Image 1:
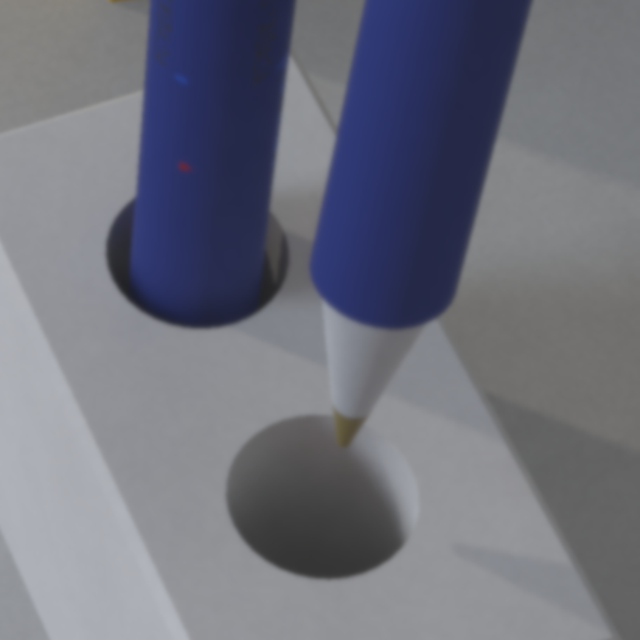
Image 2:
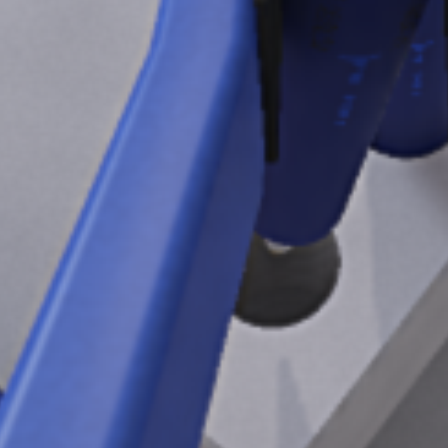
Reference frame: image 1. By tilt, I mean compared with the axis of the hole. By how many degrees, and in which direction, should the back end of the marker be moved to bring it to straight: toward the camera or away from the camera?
7.3°, toward the camera

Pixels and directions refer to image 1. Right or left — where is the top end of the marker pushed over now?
It is pushed over to the right.

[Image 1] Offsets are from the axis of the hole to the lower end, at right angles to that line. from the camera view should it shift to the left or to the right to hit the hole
to the left
